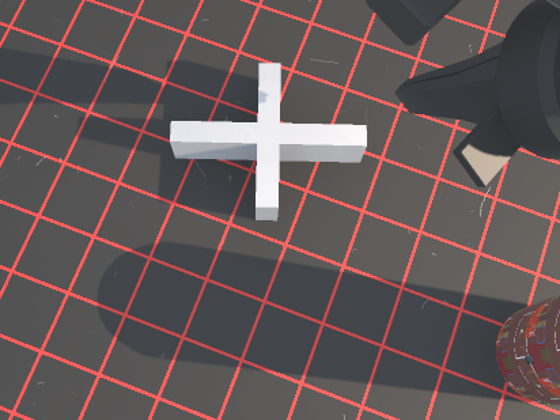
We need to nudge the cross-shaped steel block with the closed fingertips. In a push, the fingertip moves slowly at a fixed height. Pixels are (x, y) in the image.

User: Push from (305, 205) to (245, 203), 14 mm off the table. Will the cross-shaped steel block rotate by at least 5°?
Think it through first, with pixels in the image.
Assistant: In the image, it goes mostly left.
The center of mass is at (268, 142).
The push's line passes below the center of mass.
Pushing left, below the center of mass, turns it clockwise.
Answer: Yes
